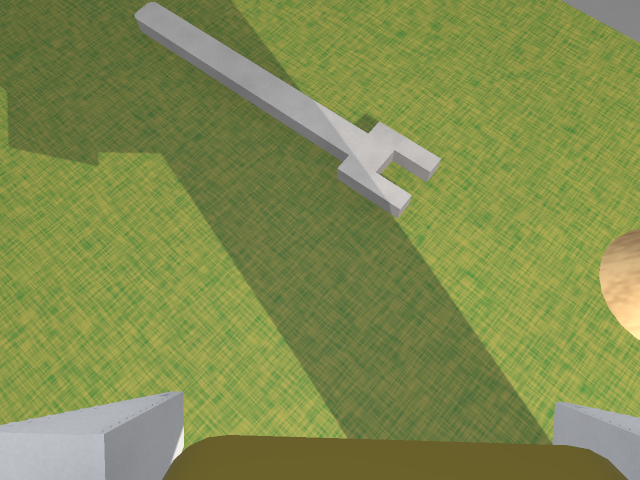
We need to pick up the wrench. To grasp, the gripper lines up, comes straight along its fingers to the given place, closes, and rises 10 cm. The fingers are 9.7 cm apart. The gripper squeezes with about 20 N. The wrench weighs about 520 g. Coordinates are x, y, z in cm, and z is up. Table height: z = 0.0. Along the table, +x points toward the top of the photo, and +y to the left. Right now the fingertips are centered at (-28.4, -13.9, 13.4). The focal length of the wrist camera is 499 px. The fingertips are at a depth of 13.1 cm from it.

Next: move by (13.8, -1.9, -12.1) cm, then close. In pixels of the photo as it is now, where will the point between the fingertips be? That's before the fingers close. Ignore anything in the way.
(375, 192)

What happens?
It slips out of the fingers as they lift.
